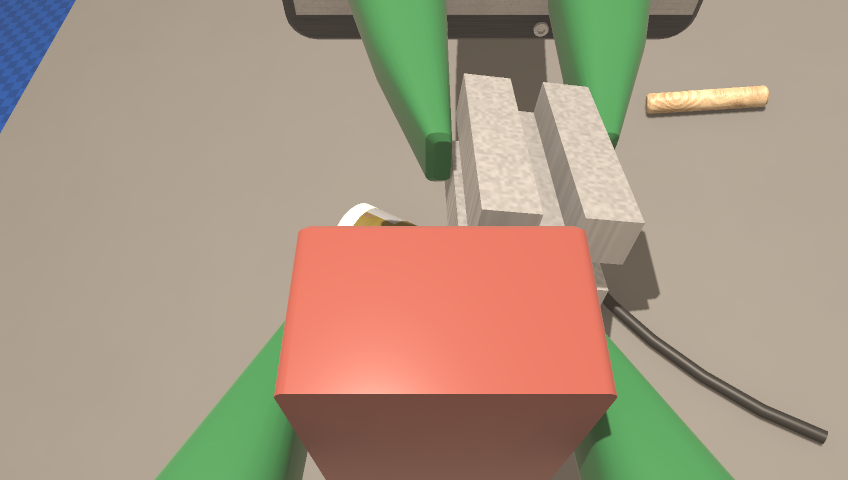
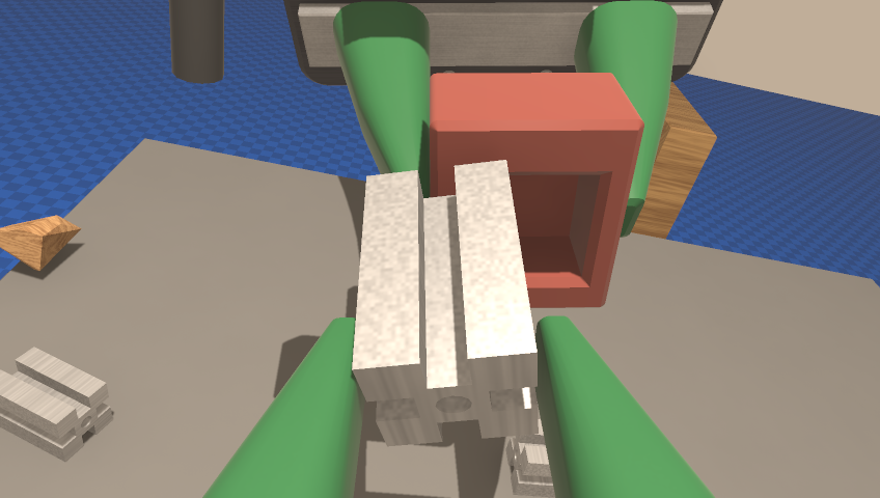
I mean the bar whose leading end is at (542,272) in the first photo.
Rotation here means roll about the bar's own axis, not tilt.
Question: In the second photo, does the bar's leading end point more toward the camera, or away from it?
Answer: Away
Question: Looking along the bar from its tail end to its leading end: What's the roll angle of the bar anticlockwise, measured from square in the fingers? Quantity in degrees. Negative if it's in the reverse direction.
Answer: 7
